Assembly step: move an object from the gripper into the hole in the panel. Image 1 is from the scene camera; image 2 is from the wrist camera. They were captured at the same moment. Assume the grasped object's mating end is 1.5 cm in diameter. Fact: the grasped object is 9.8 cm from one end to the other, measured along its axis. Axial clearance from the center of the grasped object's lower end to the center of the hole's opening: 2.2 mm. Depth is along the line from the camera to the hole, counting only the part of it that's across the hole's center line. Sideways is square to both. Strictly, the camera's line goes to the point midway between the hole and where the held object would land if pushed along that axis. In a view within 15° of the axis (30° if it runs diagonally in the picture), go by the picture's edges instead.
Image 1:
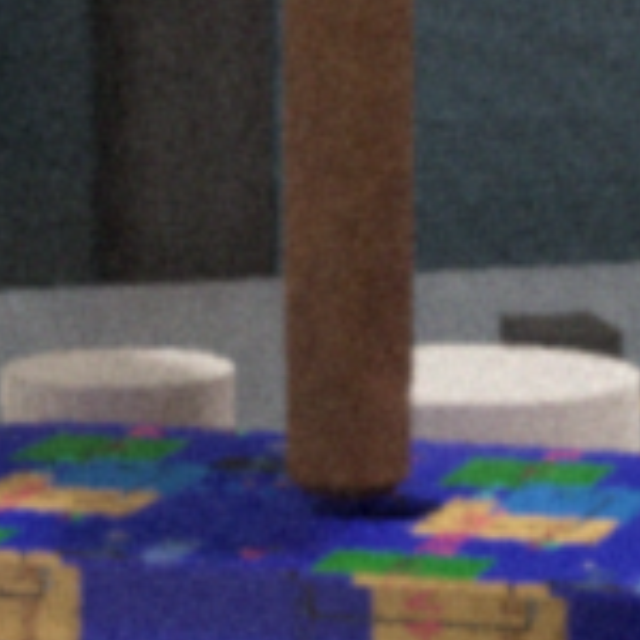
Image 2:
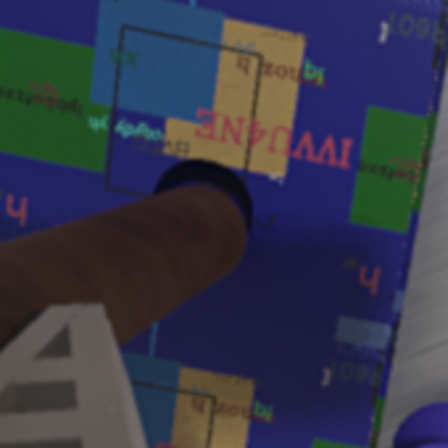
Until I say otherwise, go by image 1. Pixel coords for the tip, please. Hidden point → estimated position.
(349, 489)
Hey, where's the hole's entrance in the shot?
(376, 507)
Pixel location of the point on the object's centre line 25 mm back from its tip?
(348, 280)
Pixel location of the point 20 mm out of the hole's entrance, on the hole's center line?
(376, 341)
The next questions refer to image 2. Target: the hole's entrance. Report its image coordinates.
(202, 209)
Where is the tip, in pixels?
(202, 231)
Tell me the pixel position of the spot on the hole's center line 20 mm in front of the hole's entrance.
(154, 228)
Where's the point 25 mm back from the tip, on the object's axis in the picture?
(138, 262)
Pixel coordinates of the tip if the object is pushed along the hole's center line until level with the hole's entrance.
(206, 229)
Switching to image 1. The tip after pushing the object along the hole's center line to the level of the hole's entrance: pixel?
(349, 507)
